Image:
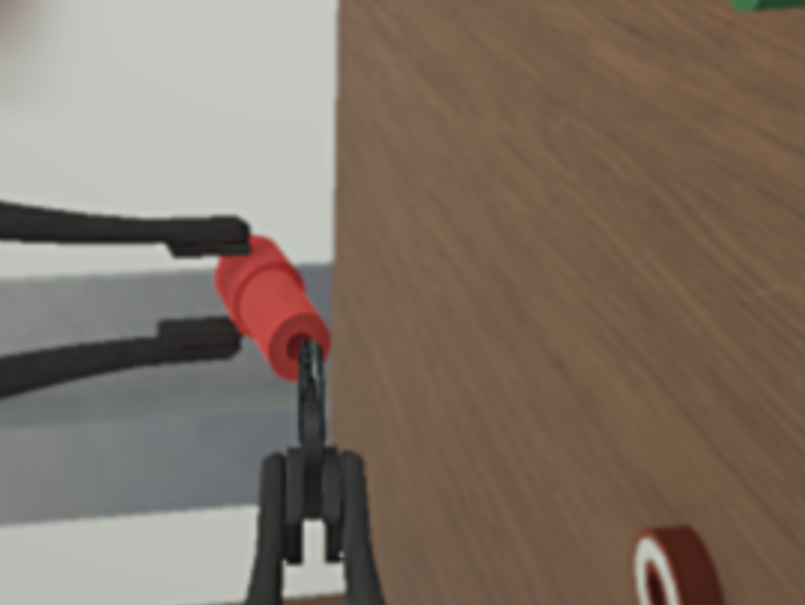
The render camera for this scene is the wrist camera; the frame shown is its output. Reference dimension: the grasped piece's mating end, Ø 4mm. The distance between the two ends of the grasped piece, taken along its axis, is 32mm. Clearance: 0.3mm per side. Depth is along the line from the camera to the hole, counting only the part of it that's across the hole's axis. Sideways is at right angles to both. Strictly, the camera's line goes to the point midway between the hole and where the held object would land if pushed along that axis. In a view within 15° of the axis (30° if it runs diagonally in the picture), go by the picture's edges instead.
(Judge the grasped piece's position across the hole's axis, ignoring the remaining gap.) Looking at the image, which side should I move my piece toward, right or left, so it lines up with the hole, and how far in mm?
Left, 1.0 mm

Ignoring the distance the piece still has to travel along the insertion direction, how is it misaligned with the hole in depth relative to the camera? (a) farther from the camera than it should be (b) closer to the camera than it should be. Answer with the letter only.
a

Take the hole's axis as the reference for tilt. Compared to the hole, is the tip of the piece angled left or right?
Right.

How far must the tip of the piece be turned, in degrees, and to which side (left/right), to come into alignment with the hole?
16 degrees, left

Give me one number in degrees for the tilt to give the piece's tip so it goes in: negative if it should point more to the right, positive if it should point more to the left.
+16°
